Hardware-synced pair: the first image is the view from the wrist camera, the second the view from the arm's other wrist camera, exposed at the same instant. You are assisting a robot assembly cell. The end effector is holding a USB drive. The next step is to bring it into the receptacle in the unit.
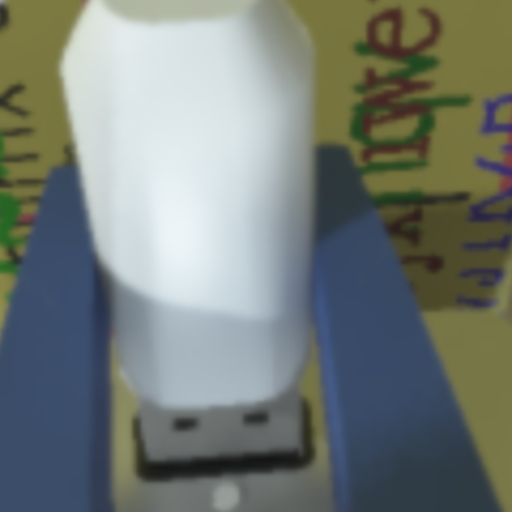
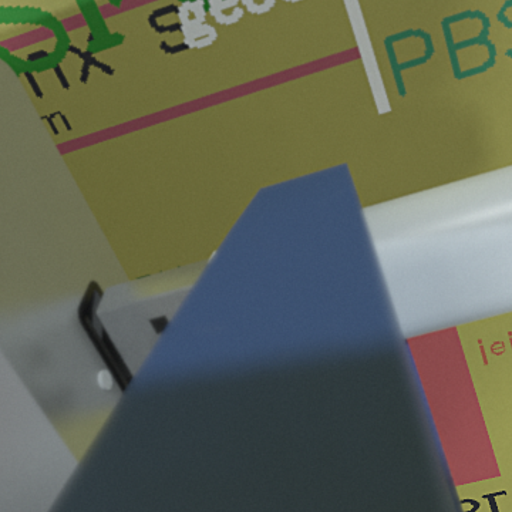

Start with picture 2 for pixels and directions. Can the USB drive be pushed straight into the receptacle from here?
Yes. It's lined up and straight, so push it straight in.
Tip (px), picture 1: (222,430)
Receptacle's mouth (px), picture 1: (223,436)
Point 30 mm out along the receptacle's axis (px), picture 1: (202,214)
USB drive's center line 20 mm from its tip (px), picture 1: (209,291)
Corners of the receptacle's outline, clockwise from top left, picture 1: (145,416), (297,403), (303,458), (146,471)
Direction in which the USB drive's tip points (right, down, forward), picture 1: [0.02, 0.66, 0.75]
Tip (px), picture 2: (125,344)
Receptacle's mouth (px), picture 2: (115,347)
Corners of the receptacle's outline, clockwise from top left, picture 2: (94,288), (145,374), (136,404), (82,315)
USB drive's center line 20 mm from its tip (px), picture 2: (306,295)
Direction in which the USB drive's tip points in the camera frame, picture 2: [-0.95, 0.27, 0.16]
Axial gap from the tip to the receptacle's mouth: 1.1 mm
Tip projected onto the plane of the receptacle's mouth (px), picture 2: (115,347)
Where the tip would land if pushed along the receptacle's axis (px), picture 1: (223,436)
